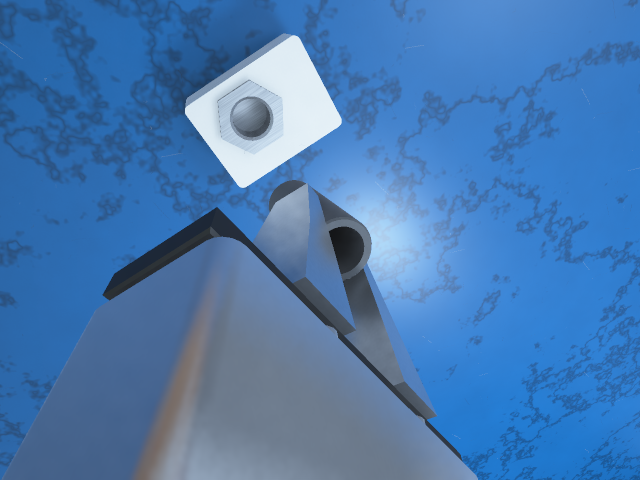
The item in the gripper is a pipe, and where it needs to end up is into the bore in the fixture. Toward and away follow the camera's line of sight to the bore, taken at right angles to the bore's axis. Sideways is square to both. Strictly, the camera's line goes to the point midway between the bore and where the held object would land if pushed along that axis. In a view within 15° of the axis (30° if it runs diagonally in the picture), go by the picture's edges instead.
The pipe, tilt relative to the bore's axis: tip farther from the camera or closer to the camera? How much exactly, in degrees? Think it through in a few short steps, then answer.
If it were straight, the pipe would be seen about 26° from end-on
It's seen about 21° from end-on
Its rear end leans 26 - 21 = 5° closer to the camera, so its tip points farther from the camera
So: Farther, 5°

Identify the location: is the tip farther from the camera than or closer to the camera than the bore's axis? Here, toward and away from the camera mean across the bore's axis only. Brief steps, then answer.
Tip at [293, 204], bore at [251, 119]
Gap along the axis ≈ 77.5 mm
Pushed straight in, it lands at [264, 149]
Its miss has a component of 32.9 px farther from the camera
Scale that way ≈ 1.89 px/mm
Offset = 32.9 / 1.89 = 17.4 mm
So: Farther

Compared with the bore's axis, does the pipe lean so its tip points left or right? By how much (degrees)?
Left, 6°

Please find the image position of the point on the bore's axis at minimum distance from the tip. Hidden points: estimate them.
[276, 164]
